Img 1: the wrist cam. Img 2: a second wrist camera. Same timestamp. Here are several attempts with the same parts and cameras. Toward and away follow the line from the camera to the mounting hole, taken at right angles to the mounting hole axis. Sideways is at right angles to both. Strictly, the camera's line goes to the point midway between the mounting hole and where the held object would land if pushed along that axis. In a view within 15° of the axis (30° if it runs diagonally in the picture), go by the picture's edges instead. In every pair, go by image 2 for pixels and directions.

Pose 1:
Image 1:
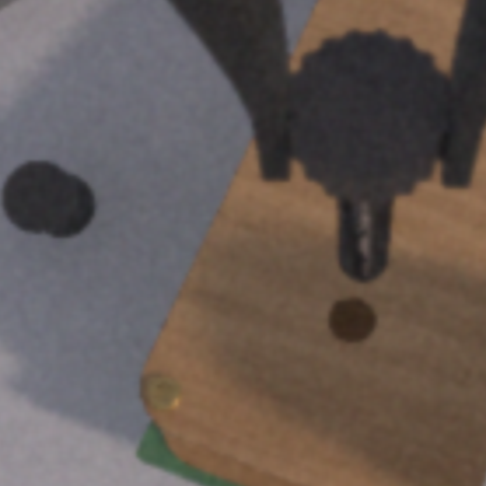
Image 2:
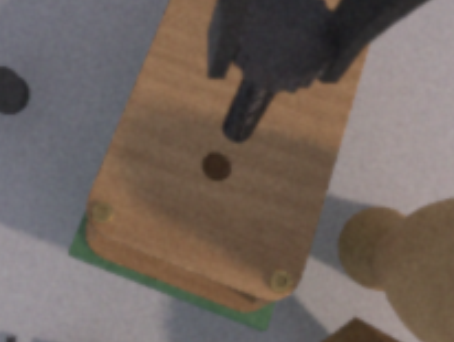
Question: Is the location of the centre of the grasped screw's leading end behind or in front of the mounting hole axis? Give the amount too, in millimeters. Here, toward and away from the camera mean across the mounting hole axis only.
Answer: 3 mm behind
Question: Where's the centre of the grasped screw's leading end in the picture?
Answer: (237, 128)

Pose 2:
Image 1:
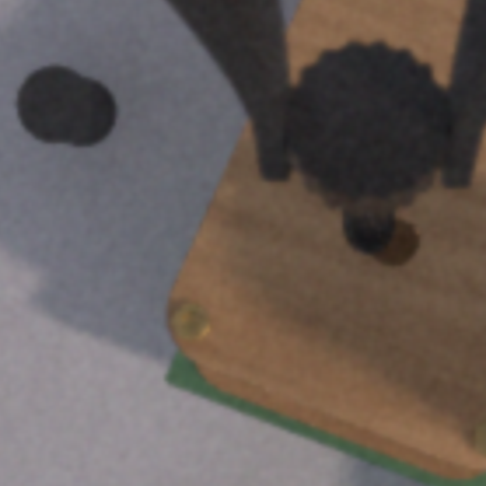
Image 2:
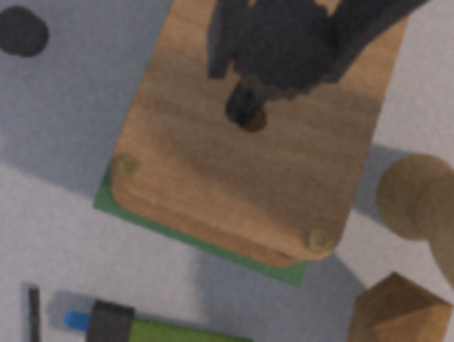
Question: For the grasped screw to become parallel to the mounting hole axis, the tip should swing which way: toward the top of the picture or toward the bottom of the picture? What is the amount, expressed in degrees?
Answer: 1° down
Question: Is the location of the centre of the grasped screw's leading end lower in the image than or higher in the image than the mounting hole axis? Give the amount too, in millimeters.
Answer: 0 mm
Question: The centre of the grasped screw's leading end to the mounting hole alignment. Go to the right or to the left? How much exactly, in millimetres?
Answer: 4 mm right
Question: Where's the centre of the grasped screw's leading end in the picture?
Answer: (239, 110)

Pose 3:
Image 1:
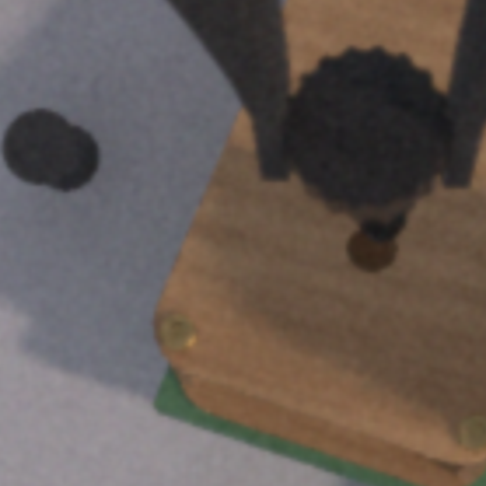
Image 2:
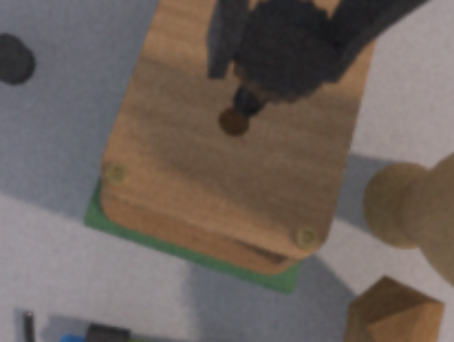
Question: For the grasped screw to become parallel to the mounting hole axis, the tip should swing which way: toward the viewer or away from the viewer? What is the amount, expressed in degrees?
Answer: 10° toward
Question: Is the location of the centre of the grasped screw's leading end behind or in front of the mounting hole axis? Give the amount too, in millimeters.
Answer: 1 mm behind
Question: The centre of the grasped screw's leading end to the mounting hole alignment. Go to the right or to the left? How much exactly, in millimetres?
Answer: 1 mm left
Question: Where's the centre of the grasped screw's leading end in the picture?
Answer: (247, 102)
